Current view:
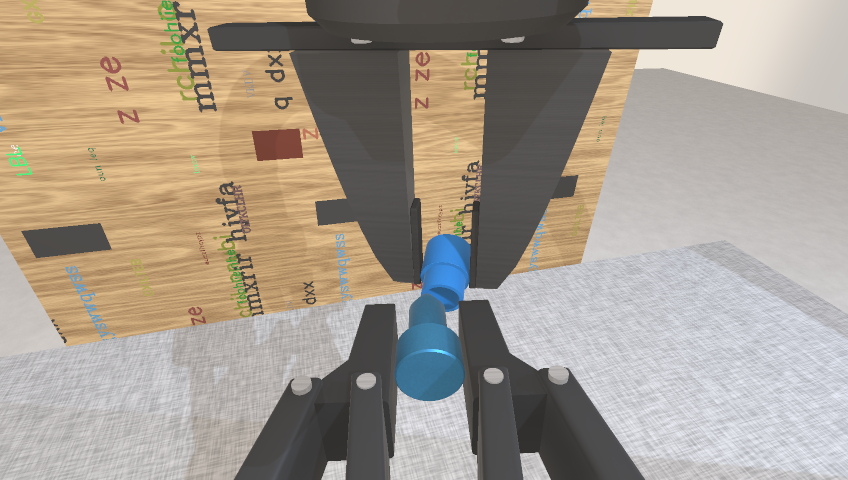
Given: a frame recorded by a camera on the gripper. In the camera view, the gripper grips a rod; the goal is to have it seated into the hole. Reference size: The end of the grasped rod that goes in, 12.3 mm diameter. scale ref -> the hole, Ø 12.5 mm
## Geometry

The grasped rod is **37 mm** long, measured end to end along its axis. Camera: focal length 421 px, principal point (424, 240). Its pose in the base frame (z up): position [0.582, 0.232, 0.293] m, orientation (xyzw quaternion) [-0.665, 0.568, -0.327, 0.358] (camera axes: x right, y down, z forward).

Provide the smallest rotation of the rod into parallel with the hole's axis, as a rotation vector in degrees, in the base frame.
[2, -16, -9]
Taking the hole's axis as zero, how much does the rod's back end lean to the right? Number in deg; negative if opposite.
8
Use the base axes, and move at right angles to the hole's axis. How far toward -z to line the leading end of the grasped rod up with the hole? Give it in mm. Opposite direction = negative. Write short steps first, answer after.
Move to the right ≈ 5.3 mm, along [0.02, -1.00, -0.08]
Move away from the viewer ≈ -0.4 mm, along [0.20, 0.09, -0.98]
z: 5.3 × -0.08 + -0.4 × -0.98 = 0.0 mm
So: 0.0
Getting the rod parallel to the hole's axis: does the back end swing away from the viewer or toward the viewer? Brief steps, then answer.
If it were straight, the rod would be seen about 52° from end-on
It's seen about 36° from end-on
Its back end leans 52 - 36 = 16° toward the viewer, so its tip points away from the viewer
So: Away
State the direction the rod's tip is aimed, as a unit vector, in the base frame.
[0.98, 0.16, -0.08]
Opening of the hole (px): (441, 298)
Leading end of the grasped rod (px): (426, 298)
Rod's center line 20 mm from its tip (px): (428, 336)
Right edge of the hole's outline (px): (459, 301)
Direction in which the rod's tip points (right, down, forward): [-0.02, -0.46, 0.89]
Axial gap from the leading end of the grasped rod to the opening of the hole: 0.9 mm
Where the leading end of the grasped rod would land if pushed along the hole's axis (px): (427, 296)
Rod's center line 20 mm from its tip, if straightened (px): (417, 348)
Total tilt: 19 deg
